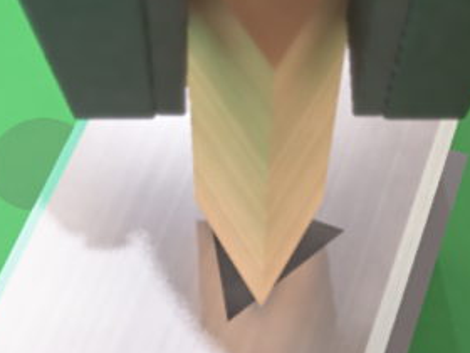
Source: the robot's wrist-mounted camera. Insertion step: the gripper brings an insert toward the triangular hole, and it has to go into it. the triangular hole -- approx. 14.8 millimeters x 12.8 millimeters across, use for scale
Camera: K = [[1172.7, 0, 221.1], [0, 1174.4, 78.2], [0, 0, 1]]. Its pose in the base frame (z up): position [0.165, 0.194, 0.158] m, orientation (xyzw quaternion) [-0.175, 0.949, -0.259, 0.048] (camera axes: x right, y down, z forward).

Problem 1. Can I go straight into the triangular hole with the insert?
No. Roll the insert 21° clockwise, as seen from its tail end. Then slide it straight in.

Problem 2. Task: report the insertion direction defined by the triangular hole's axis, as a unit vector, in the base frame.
[0.00, 0.00, -1.00]

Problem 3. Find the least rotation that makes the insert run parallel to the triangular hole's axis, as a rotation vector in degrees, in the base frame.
[0, -1, 0]

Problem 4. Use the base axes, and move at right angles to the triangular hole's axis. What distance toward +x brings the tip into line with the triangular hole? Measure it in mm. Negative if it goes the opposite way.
0.0
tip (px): [259, 234]
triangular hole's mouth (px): [258, 243]
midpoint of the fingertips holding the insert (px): [267, 47]
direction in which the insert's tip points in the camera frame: [0.01, 0.51, 0.86]
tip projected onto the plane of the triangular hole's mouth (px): [259, 242]
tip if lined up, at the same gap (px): [259, 236]
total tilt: 1°
